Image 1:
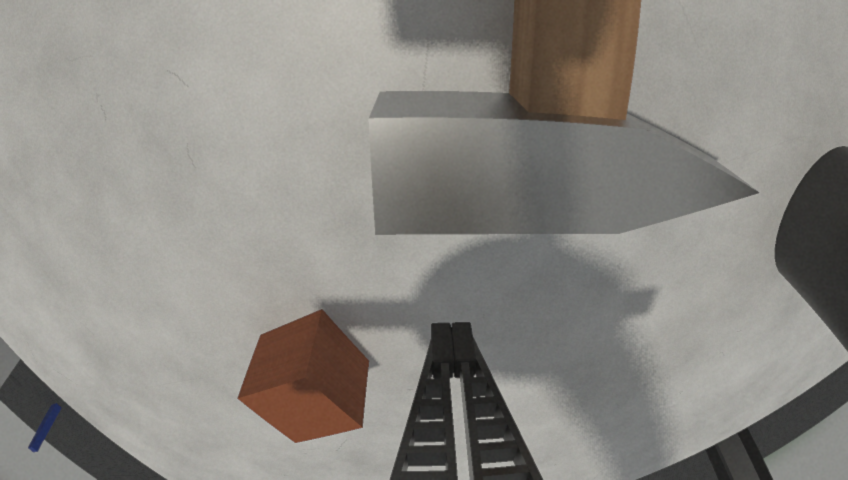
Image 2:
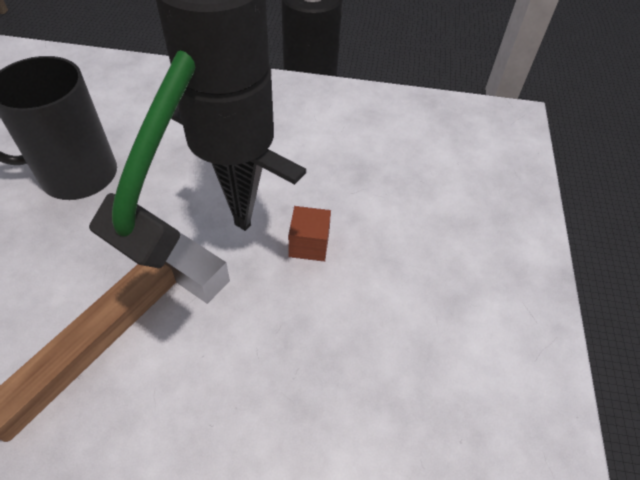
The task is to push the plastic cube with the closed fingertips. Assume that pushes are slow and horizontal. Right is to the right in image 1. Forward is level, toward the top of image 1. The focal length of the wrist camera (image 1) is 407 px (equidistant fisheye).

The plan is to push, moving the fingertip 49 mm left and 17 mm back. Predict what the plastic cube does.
It slides, and turns counterclockwise by about 20° (seen from above).

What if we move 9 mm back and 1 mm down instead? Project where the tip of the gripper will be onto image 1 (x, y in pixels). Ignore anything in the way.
[449, 346]

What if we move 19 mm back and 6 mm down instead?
[447, 355]
